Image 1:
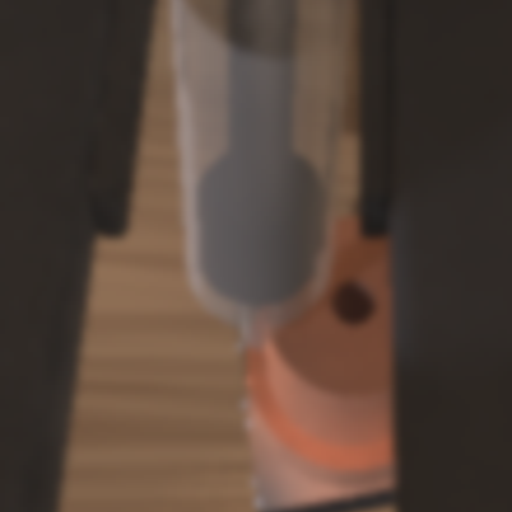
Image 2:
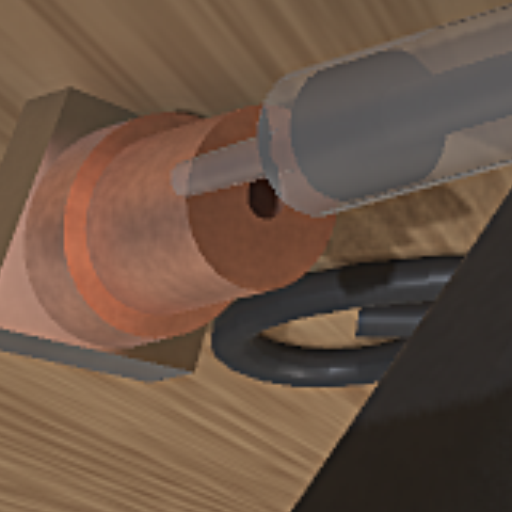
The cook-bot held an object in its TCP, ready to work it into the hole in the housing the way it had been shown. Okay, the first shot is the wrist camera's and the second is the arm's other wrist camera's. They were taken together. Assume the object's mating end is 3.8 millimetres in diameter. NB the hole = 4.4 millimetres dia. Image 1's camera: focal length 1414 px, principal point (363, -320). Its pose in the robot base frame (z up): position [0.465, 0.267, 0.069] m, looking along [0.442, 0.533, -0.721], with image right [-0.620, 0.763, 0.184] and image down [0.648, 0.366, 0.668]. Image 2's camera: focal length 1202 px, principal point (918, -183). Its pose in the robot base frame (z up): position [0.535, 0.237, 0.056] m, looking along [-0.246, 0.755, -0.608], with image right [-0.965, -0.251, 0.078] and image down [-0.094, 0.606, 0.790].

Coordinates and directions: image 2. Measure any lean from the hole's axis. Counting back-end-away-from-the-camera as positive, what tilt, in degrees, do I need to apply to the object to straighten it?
-2 degrees
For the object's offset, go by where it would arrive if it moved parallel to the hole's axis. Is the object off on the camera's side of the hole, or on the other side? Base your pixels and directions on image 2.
the camera's side
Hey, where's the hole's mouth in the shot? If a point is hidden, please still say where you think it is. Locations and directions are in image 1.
(353, 302)
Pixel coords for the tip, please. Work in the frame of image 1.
(259, 332)
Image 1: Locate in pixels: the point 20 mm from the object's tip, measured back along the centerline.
(260, 220)
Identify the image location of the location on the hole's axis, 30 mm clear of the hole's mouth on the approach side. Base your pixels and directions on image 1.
(361, 135)
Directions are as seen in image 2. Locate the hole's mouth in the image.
(267, 195)
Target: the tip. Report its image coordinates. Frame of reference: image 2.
(185, 178)
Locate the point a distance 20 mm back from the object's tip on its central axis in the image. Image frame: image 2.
(375, 123)
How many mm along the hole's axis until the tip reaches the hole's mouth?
0.8 mm
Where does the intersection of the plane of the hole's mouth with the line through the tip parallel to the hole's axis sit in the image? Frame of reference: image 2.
(179, 180)
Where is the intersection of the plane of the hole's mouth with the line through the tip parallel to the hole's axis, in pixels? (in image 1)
(259, 336)
